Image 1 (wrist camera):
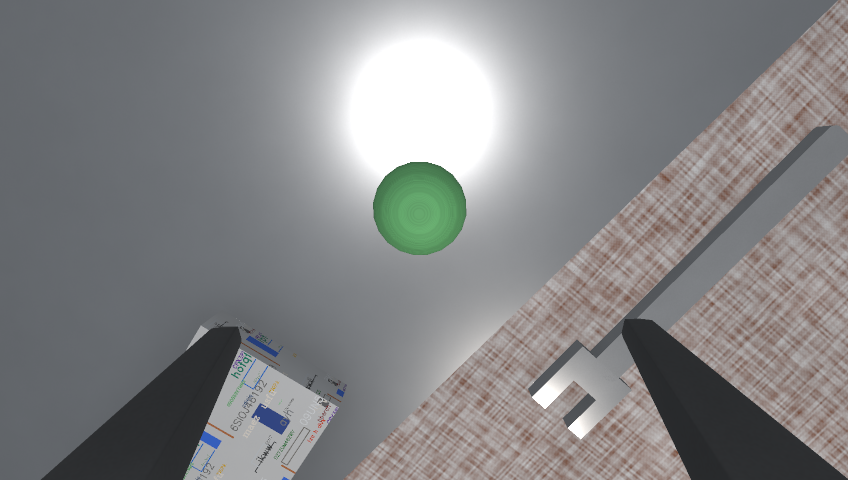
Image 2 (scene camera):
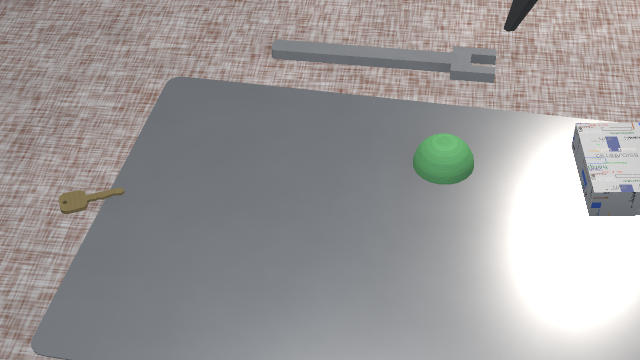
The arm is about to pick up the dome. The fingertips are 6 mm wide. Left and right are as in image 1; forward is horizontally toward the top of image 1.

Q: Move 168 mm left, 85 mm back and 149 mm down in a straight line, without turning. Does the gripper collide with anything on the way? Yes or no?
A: Yes
